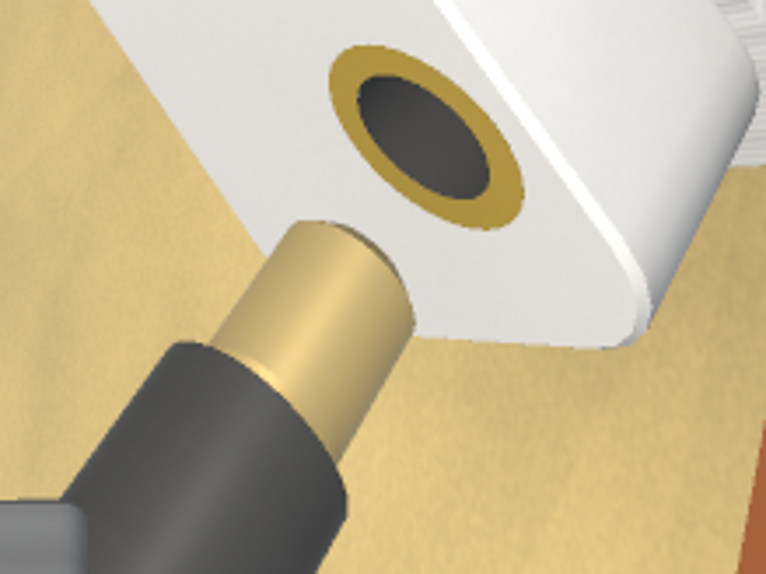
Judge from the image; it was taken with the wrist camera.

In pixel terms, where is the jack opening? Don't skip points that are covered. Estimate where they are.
(421, 136)
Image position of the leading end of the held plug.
(358, 265)
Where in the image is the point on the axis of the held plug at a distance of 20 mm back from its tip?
(197, 519)
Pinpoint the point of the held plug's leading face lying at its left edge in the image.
(317, 228)
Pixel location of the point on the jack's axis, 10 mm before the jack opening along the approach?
(347, 239)
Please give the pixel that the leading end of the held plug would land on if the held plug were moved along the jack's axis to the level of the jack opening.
(415, 184)
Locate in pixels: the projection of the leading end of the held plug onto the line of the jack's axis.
(363, 217)
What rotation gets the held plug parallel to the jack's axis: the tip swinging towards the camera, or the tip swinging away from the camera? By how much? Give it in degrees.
towards, 2°
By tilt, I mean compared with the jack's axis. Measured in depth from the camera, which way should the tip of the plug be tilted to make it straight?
Toward the camera
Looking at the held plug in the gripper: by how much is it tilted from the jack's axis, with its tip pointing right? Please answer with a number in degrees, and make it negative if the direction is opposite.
-2
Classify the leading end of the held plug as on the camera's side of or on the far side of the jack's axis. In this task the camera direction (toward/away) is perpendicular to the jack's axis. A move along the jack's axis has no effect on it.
far side
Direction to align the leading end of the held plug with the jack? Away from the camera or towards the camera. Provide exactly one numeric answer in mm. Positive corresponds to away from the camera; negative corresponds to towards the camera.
-5.3
